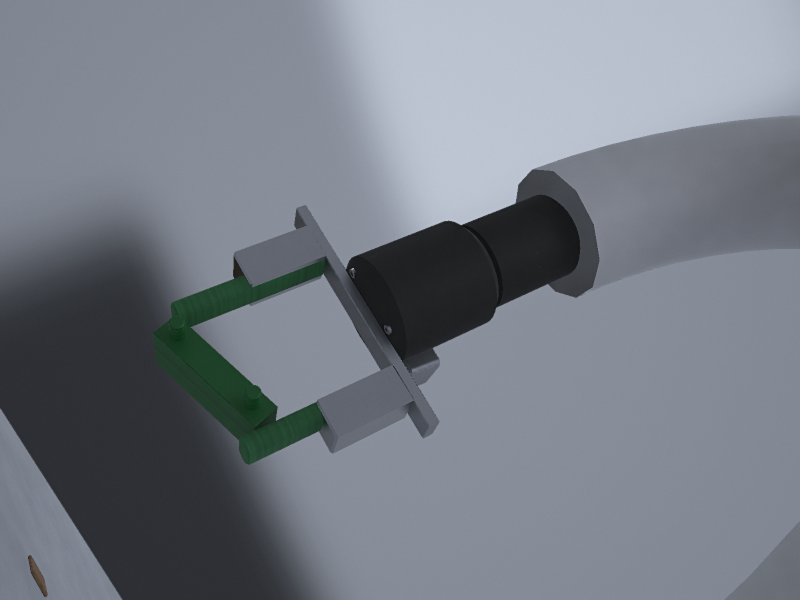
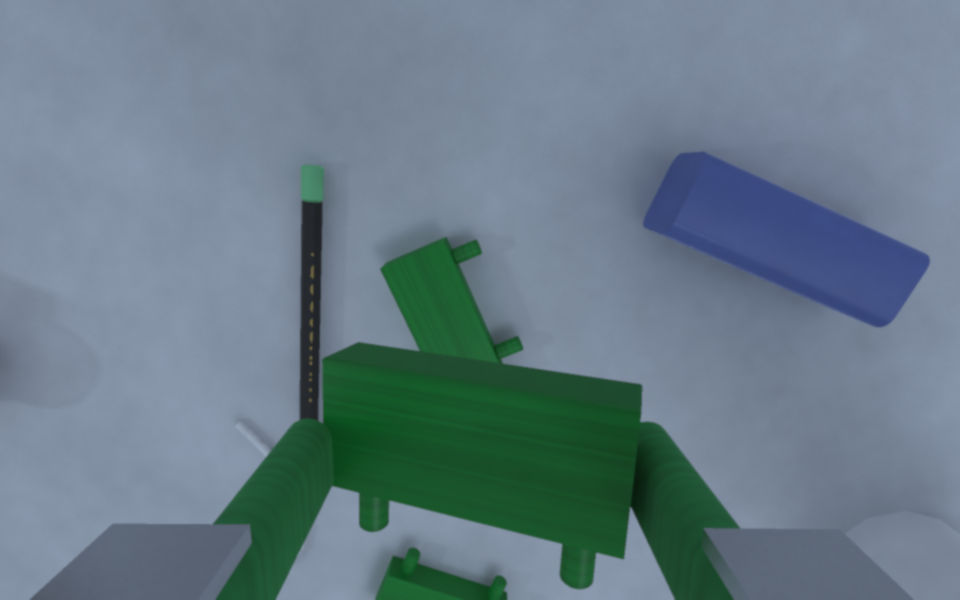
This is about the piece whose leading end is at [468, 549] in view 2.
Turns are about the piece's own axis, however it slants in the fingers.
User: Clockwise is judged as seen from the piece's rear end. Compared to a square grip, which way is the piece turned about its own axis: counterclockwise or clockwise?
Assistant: Clockwise

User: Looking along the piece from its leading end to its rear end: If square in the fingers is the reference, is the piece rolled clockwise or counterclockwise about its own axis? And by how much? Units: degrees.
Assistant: Counterclockwise, 18°

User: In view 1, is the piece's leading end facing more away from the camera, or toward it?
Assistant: Toward
